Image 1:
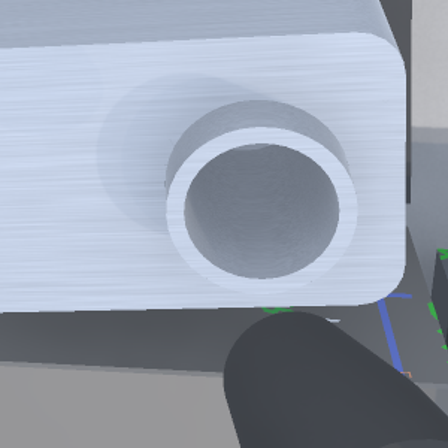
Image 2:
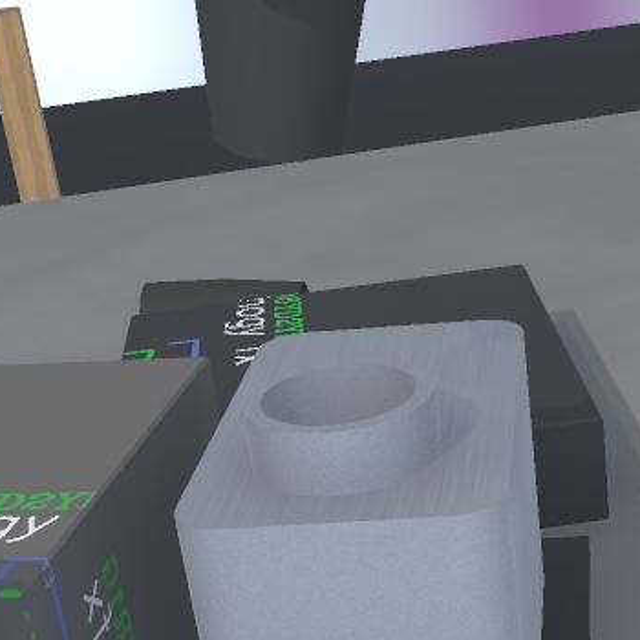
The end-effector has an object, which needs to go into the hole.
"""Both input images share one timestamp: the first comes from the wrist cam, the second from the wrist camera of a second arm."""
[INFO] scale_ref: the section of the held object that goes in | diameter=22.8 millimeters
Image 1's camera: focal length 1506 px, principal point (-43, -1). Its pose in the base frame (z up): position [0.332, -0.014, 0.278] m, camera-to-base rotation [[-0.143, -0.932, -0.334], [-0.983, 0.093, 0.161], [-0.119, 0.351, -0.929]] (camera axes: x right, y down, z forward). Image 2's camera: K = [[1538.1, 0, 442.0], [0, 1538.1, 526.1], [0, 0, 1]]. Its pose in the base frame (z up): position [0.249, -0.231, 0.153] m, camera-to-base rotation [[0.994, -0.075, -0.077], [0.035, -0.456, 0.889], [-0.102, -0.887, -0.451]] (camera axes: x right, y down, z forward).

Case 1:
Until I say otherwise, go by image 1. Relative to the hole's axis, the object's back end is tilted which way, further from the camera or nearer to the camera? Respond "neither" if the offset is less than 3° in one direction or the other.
nearer
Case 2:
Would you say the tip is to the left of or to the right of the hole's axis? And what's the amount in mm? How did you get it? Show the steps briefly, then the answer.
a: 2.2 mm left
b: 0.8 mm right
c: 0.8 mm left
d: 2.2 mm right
Tip at (290, 376), hole at (261, 212)
Gap along the axis ≈ 39.1 mm
Pushed straight in, it lands at (268, 229)
Its miss has a component of 5.1 px to the right
Scale that way ≈ 6.59 px/mm
Offset = 5.1 / 6.59 = 0.8 mm
=> b
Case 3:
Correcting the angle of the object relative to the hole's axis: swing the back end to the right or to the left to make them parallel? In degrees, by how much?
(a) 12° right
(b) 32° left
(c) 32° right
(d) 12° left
d
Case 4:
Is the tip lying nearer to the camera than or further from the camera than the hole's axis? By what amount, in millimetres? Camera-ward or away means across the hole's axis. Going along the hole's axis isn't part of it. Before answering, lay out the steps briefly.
Image 1: tip at (290, 376), hole at (261, 212)
Image 2: tip at (277, 133), hole at (338, 393)
Let g be the gap along the axis, d the offset away from image 1's camera, and s the offset to the right in image 1
s ≈ 0.8 mm
In image 1 it looks 21.5 mm out along the axis: 0.48 g + 0.88 d = 21.5
In image 2 it looks 36.2 mm out along the axis: 0.93 g + 0.04 d - 0.36 s = 36.2
Solving: g = 39.1 mm, d = 3.1 mm
=> further, 3.1 mm
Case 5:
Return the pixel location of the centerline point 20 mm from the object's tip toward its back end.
(337, 443)
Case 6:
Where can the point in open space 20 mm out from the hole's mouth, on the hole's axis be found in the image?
(270, 280)
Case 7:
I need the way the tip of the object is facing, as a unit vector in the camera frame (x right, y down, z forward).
[-0.06, -0.14, 0.99]
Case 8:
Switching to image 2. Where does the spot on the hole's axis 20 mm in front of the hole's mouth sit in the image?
(319, 263)
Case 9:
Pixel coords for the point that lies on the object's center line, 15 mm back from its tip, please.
(279, 25)
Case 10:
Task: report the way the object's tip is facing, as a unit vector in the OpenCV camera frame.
[-0.08, 0.77, 0.63]
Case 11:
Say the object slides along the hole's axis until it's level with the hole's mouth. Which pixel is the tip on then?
(317, 397)
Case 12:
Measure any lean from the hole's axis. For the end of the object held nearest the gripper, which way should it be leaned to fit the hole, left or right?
left
